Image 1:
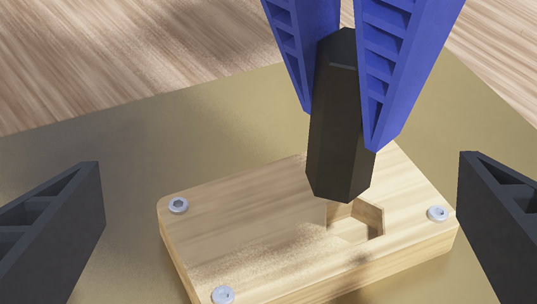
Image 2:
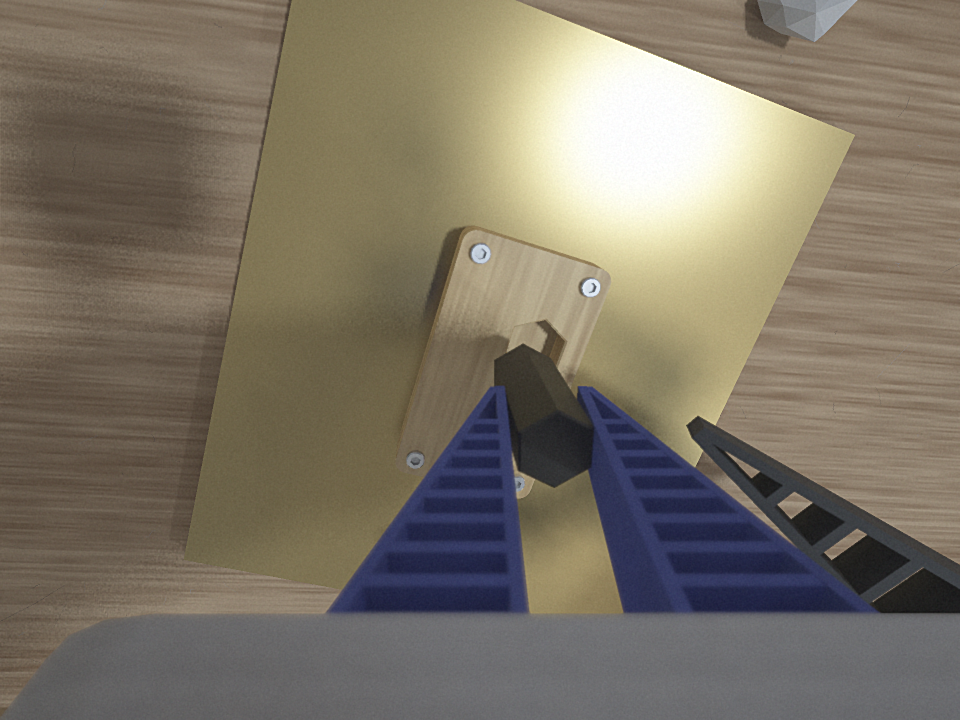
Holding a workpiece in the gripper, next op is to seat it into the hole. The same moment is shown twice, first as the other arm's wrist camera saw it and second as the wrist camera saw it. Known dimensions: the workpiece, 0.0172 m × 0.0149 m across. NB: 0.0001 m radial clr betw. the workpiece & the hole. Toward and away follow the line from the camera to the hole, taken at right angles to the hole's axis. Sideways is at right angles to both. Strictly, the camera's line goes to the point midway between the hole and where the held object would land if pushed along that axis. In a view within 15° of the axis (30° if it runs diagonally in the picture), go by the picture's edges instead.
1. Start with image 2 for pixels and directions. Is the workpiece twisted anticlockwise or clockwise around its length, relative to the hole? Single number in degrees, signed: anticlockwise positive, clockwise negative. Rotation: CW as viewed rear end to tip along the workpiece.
18
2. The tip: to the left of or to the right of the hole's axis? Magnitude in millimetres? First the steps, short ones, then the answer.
Tip at (521, 373), hole at (535, 349)
Gap along the axis ≈ 12.2 mm
Pushed straight in, it lands at (515, 358)
Its miss has a component of 22.2 px to the left
Scale that way ≈ 3.55 px/mm
Offset = 22.2 / 3.55 = 6.3 mm
So: Left, 6.3 mm
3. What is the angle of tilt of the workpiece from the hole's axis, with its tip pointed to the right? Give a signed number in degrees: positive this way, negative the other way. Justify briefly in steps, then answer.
Tip at (521, 373)
30 mm back along its center line: (544, 423)
If it were straight, that would be at (544, 423)
The difference has a component of 0.0 px to the left
At about 4.68 px/mm, that's 0.0 / 4.68 = 0.0 mm
Its rear end leans asin(0.0 / 30) = 0° that way
So: 0
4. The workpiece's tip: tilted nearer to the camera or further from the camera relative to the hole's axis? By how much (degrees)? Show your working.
Tip at (521, 373)
30 mm back along its center line: (544, 423)
If it were straight, that would be at (544, 423)
The difference has a component of 0.0 px further from the camera
At about 4.17 px/mm, that's 0.0 / 4.17 = 0.0 mm
Its rear end leans asin(0.0 / 30) = 0° that way
So: 0 degrees
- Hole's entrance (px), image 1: (354, 218)
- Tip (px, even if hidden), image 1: (337, 180)
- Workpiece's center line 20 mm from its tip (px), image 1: (345, 123)
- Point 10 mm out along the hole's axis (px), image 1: (359, 193)
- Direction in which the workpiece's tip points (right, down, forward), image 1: [-0.03, 0.71, 0.70]
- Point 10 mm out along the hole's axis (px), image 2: (542, 361)
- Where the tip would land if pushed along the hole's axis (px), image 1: (332, 211)
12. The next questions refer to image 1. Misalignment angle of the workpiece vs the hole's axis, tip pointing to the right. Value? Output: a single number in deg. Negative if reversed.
0
